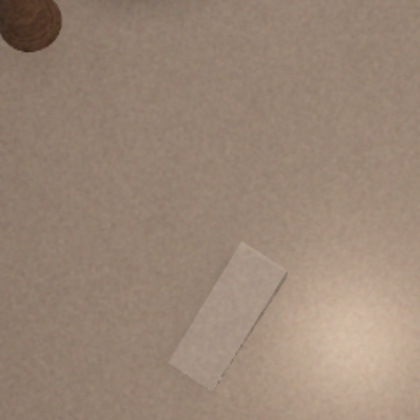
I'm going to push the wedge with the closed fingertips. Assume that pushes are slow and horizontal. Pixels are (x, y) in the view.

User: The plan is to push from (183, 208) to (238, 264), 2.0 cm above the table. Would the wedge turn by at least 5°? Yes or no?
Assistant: Yes
